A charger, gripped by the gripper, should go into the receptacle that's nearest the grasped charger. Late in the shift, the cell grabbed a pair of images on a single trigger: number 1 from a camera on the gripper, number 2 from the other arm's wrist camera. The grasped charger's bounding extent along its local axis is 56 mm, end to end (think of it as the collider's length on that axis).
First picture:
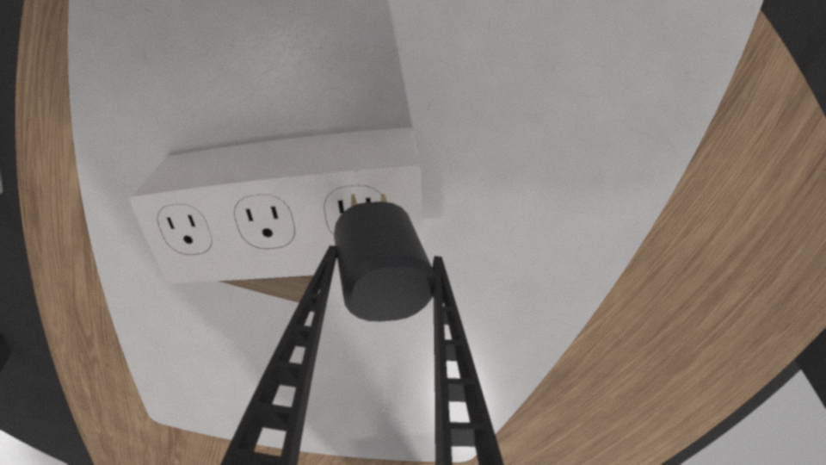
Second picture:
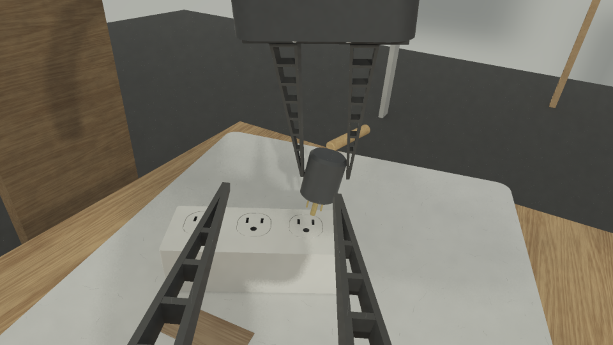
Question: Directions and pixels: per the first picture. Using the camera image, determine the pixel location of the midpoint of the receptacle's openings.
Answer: (356, 214)
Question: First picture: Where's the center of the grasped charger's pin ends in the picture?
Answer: (366, 210)
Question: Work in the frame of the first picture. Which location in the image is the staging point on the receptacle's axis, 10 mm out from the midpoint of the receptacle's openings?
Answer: (355, 227)
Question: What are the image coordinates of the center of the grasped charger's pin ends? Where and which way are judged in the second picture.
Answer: (313, 210)
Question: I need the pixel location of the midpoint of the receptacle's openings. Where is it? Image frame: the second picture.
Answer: (305, 225)
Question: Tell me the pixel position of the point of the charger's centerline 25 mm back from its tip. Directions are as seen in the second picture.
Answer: (320, 187)
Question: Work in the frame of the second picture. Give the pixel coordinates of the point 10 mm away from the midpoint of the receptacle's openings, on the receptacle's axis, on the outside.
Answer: (306, 216)
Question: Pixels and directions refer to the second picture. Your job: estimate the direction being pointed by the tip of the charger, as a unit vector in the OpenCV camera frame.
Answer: [-0.22, 0.85, 0.47]
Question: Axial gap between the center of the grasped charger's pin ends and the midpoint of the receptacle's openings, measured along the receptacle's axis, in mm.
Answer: 10 mm
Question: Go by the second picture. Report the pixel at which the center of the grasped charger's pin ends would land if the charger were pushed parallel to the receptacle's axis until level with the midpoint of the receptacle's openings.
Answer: (312, 219)
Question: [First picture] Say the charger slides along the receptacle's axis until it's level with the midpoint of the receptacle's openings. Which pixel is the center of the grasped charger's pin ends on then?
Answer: (367, 198)
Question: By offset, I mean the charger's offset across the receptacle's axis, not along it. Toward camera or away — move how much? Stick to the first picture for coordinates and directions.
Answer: 9 mm away from the camera.
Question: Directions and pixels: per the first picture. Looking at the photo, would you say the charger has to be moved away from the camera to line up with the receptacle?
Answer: Yes
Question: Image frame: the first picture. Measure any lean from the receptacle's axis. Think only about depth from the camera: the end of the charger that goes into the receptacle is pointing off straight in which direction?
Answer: Away from the camera
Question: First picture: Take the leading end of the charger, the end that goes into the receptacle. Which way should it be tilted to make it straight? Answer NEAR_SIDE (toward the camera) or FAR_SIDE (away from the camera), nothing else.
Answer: NEAR_SIDE
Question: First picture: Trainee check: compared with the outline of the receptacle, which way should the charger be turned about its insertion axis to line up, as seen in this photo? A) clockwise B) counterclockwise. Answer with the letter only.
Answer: B
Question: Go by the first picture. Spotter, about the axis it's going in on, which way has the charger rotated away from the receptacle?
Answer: Clockwise
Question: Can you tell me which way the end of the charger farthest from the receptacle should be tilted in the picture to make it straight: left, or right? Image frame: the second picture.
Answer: Left
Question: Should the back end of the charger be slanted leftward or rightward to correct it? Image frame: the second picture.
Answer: It should be slanted leftward.
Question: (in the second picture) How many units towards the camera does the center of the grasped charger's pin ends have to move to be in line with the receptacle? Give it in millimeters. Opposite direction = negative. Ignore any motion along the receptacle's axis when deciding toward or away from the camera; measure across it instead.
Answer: 9
